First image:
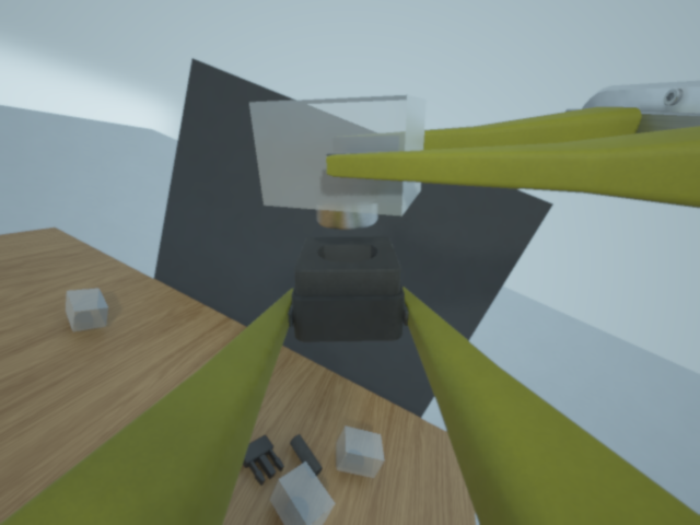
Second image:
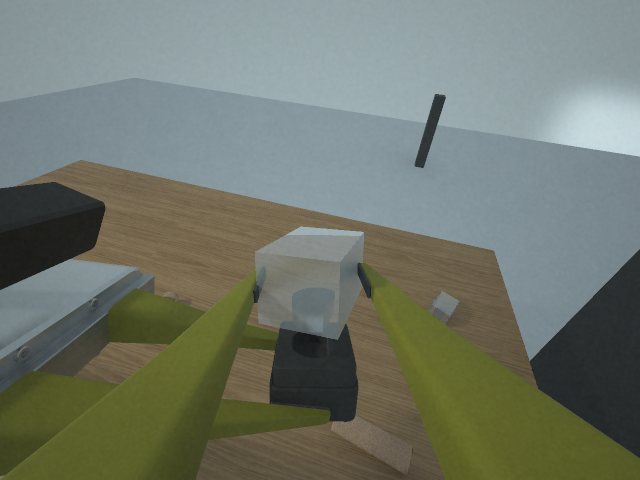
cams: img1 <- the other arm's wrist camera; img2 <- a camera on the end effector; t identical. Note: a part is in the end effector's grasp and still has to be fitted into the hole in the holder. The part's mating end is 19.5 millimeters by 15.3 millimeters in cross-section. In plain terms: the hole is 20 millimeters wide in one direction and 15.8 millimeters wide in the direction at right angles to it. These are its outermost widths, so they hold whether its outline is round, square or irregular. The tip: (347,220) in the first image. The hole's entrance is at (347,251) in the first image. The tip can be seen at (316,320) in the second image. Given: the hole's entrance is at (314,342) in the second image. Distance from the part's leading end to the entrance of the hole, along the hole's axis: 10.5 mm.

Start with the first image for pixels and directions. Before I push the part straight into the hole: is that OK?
Not yet. Swing the part's rear end 2 degrees to the far side, pivoting on its tip. Roll it 21 degrees counterclockwise, as seen from its rear end. Then push it straight in.
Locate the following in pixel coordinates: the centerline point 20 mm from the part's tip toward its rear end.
(345,153)
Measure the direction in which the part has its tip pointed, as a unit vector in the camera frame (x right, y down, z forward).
[0.03, 0.91, 0.42]
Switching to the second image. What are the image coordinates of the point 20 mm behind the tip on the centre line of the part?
(316,274)
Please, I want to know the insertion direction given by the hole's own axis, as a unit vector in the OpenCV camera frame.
[-0.05, 0.96, 0.28]
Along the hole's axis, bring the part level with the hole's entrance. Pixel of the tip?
(314,342)
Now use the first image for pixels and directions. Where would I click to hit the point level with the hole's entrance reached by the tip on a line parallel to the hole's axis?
(347,250)
